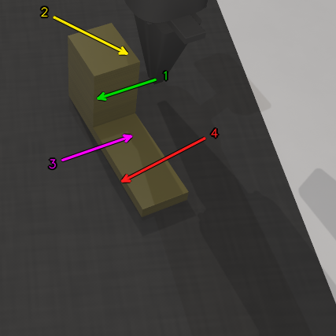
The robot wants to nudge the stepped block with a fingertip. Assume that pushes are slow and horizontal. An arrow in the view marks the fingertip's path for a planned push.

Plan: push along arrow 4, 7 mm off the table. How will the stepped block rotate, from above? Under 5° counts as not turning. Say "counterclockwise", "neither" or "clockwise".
clockwise
